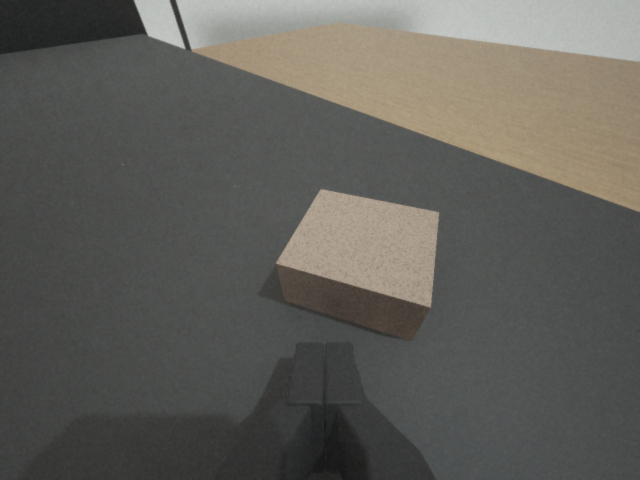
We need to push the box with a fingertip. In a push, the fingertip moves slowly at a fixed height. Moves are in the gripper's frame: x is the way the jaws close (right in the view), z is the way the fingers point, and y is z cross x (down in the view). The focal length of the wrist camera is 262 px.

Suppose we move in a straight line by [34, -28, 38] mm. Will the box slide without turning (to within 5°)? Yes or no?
No

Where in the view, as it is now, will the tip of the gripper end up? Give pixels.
[388, 274]

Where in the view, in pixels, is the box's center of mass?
[361, 256]

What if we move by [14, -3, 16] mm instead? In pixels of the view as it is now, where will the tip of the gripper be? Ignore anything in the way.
[355, 340]

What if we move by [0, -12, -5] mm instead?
[324, 348]

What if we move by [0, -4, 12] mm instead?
[324, 343]

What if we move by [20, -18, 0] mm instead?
[373, 327]
